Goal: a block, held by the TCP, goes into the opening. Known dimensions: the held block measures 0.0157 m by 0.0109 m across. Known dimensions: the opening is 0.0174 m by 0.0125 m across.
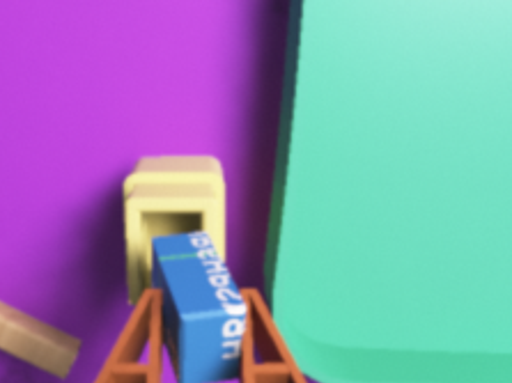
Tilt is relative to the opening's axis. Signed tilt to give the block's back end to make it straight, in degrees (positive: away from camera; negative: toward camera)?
-12°
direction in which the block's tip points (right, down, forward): [-0.19, -0.46, 0.87]
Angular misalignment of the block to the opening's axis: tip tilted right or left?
left
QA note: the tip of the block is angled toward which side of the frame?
Left
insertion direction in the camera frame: [0.06, -0.26, 0.96]
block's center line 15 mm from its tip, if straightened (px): (175, 295)
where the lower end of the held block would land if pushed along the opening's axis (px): (178, 258)
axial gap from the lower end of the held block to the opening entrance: 5.5 mm
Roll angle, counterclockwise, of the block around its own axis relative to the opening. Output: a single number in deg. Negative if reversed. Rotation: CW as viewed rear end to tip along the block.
0
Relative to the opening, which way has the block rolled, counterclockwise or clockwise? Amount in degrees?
0 deg
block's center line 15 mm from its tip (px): (196, 311)
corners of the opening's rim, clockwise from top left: (139, 213), (202, 212), (202, 293), (142, 293)
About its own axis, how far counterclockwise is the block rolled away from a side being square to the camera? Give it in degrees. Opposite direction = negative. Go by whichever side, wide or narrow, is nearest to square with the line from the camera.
-19
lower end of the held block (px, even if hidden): (177, 267)
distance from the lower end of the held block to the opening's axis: 1.8 mm
